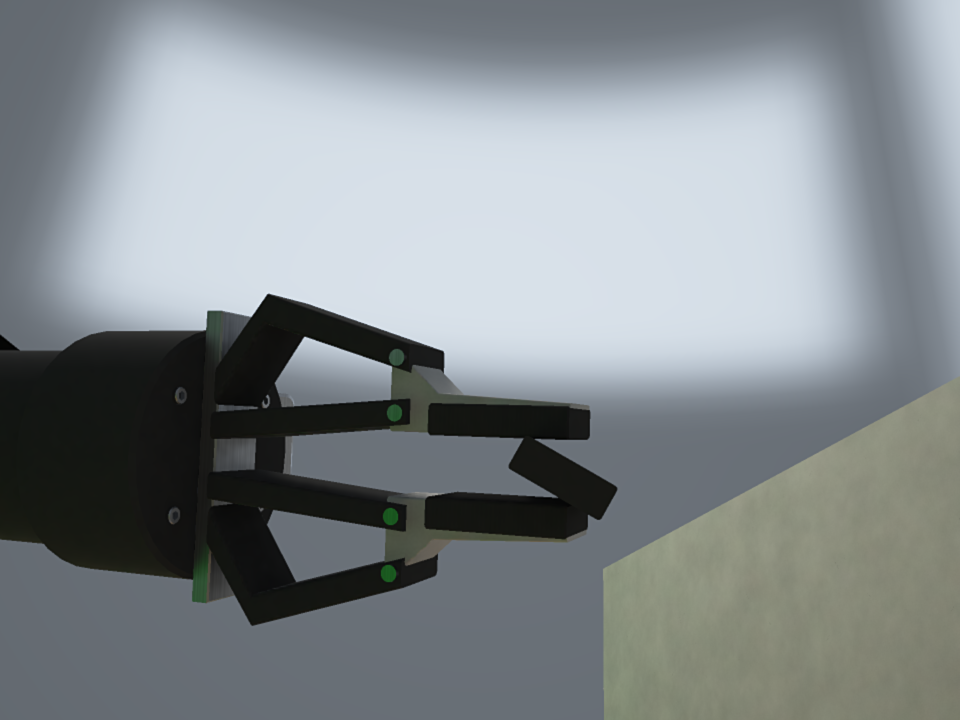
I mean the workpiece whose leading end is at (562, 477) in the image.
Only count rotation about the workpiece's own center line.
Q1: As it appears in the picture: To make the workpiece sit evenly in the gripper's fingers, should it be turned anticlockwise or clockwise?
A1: anticlockwise

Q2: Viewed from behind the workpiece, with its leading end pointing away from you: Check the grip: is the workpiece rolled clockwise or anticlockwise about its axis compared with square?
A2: anticlockwise

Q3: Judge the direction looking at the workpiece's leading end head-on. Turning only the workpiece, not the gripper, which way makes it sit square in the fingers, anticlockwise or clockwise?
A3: anticlockwise
